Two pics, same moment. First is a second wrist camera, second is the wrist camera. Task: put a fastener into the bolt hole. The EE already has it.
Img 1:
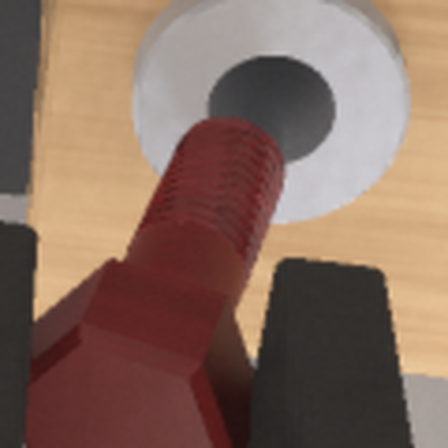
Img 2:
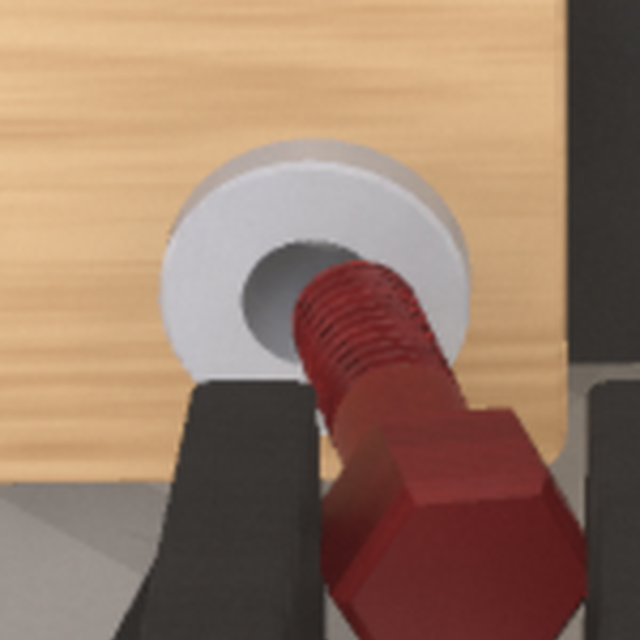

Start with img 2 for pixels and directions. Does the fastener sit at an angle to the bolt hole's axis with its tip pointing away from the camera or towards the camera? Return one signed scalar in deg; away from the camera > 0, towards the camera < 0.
3
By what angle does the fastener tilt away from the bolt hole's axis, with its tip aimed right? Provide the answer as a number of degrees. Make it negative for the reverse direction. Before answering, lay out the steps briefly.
Tip at (353, 316)
30 mm back along its center line: (469, 585)
If it were straight, that would be at (321, 603)
The difference has a component of 144.8 px right
At about 19.8 px/mm, that's 144.8 / 19.8 = 7.3 mm
Its back end leans asin(7.3 / 30) = 14° that way, so its tip points left
Answer: -14
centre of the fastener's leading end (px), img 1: (230, 164)
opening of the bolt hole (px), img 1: (271, 111)
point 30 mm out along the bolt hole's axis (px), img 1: (298, 377)
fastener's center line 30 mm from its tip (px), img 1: (119, 428)
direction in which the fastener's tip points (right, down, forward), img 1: [0.30, -0.40, 0.87]
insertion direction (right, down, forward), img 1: [0.05, -0.43, 0.90]
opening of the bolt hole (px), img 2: (314, 304)
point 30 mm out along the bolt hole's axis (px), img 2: (275, 579)
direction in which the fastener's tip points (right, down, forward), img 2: [-0.25, -0.43, 0.87]
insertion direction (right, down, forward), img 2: [0.00, -0.46, 0.89]
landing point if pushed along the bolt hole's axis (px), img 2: (357, 279)
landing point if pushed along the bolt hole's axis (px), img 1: (228, 128)
